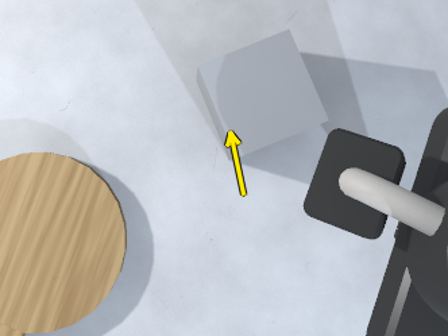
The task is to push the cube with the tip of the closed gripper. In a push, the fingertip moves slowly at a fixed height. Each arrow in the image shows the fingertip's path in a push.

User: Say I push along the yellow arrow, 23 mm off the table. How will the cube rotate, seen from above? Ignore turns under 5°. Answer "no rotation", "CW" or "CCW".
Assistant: CW

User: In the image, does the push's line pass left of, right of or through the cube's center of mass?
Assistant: Left of it

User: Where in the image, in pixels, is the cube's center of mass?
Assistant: (257, 98)

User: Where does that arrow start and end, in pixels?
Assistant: From (243, 194) to (230, 133)
